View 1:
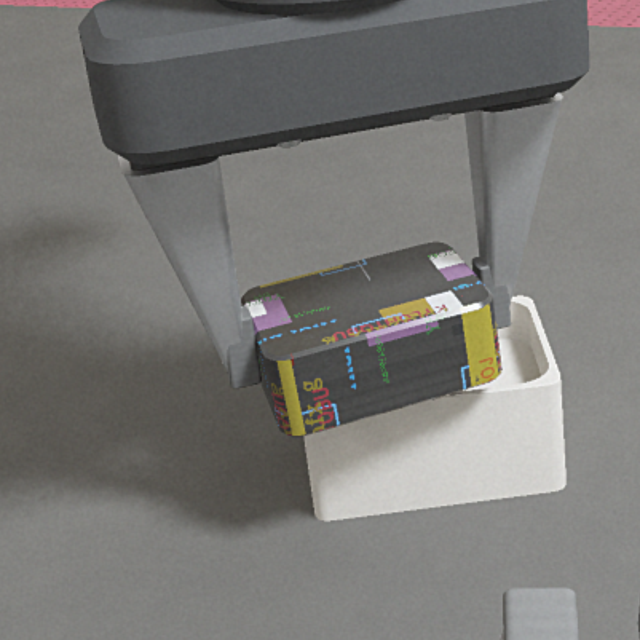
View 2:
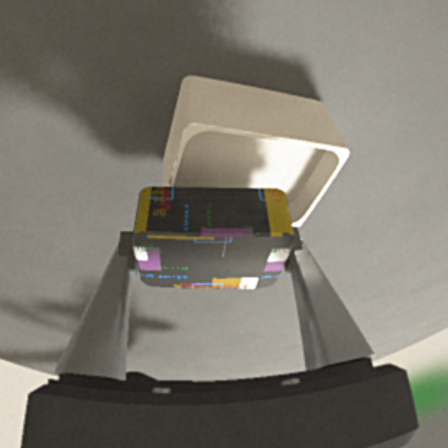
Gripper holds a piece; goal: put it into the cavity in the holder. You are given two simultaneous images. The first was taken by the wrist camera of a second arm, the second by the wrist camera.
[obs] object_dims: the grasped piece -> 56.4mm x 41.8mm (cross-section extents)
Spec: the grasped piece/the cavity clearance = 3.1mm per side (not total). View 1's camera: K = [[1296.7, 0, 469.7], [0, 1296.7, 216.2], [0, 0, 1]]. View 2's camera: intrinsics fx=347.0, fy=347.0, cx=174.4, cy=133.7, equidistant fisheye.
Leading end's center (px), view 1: [376, 371]
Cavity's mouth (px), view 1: [423, 349]
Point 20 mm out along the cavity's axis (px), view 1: [417, 282]
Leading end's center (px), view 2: [211, 219]
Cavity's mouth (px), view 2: [253, 186]
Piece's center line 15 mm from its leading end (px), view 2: [211, 250]
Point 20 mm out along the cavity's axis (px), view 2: [261, 227]
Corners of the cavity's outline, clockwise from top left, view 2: [189, 127], [347, 152], [296, 227], [164, 214]
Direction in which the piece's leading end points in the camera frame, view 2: [0.05, -0.63, 0.77]
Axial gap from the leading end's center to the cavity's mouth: 4.8 mm
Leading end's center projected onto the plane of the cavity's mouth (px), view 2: [210, 210]
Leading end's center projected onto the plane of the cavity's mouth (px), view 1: [378, 388]
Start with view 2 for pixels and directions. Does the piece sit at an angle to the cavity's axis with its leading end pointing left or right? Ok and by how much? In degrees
3° right
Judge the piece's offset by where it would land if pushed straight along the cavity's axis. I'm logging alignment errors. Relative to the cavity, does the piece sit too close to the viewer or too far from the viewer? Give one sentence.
It sits too far from the viewer.
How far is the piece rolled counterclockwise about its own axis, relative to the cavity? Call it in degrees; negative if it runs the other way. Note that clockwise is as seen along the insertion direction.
12
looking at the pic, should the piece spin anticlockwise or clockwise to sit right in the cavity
clockwise
